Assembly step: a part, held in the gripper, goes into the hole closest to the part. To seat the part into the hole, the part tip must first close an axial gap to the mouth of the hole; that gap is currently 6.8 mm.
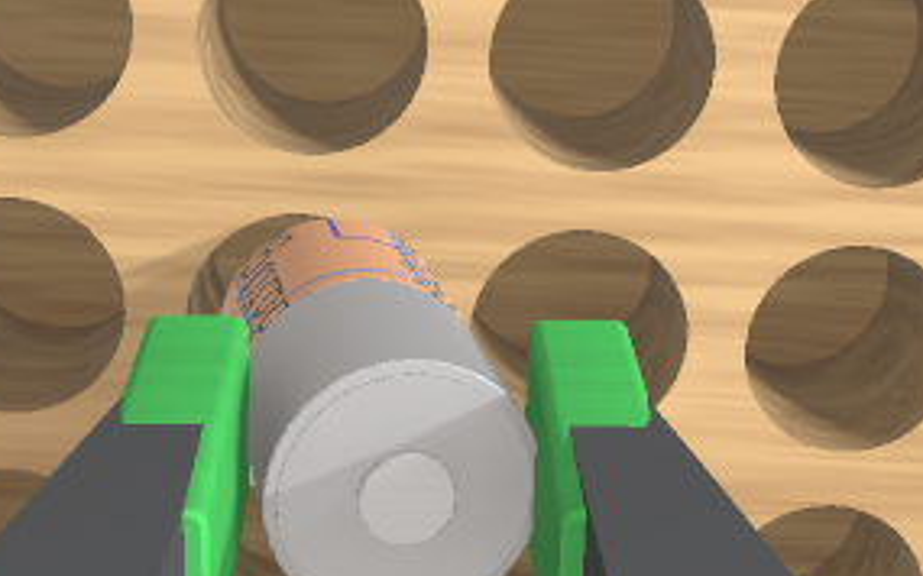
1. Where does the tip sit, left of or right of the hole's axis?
right
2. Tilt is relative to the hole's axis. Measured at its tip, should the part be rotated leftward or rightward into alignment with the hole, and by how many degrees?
Rightward, 10°
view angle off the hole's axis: 18 degrees
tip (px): (332, 324)
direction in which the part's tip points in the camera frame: [-0.23, -0.24, 0.94]
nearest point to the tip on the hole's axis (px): (295, 339)
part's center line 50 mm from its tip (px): (406, 496)
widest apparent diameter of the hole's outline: 224 px
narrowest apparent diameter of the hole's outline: 211 px
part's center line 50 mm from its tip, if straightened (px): (311, 493)
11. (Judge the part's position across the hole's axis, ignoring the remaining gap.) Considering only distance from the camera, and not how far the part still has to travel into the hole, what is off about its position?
It is too close to the camera
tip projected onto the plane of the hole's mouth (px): (334, 307)
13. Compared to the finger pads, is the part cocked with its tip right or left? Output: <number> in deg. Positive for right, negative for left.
-10
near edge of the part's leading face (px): (348, 218)
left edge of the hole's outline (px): (187, 305)
